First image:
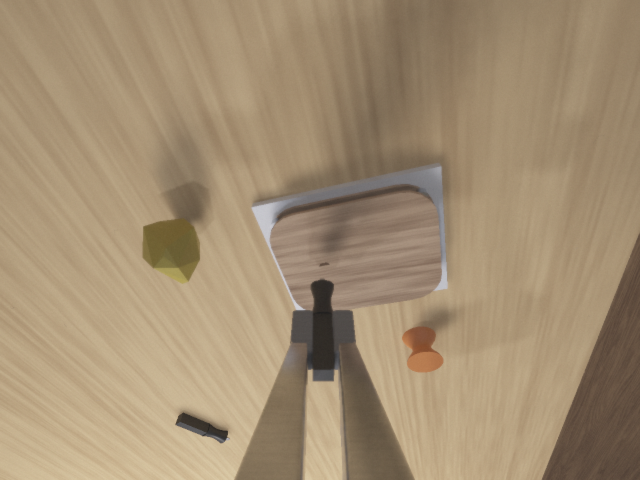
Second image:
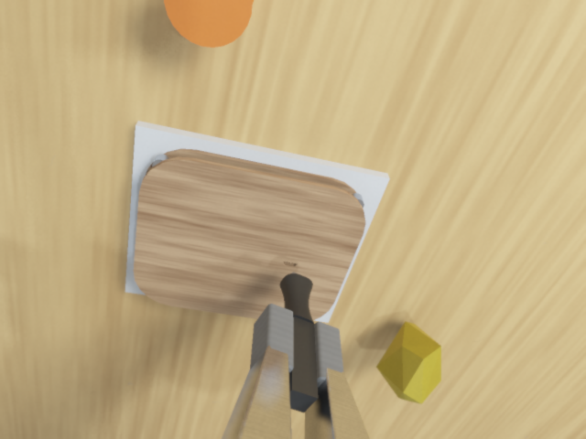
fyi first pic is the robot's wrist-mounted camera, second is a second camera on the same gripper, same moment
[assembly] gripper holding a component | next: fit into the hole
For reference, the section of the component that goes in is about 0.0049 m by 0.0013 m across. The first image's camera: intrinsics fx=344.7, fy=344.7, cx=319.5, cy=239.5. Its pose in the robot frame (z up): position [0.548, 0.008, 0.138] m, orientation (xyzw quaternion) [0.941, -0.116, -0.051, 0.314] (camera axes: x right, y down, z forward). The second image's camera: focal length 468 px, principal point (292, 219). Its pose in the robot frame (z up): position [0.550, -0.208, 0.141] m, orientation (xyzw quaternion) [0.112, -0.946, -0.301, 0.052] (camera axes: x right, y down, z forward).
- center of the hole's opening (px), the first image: (324, 264)
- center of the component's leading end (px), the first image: (322, 279)
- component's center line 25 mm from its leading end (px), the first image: (322, 320)
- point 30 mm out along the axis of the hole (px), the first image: (323, 311)
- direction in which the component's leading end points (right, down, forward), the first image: [0.00, -0.60, 0.80]
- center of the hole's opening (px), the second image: (289, 264)
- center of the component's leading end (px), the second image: (296, 273)
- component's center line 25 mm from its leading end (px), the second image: (297, 328)
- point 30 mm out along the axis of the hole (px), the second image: (292, 327)
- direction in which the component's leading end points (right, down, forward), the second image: [0.00, -0.57, 0.82]
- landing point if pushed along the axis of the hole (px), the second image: (295, 260)
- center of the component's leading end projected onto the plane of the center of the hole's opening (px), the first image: (322, 268)
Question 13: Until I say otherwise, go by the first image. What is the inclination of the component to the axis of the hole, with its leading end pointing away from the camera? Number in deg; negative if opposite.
0
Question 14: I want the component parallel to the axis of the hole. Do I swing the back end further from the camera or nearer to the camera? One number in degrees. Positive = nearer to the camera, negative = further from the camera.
0
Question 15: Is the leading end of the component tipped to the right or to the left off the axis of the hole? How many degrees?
2 degrees left
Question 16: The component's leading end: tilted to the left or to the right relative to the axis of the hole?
left
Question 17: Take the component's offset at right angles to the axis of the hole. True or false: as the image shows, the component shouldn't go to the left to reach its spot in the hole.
True
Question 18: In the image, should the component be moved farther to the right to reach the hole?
Yes
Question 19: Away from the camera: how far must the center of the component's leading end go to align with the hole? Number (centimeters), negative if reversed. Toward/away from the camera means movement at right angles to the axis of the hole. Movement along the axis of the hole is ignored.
-0.3
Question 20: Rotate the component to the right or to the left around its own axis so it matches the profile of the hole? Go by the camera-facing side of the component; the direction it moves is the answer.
left
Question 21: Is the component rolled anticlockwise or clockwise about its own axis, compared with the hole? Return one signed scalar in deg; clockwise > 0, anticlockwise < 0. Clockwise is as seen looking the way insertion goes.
+15
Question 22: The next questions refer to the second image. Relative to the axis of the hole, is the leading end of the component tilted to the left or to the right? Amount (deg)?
1 degree right
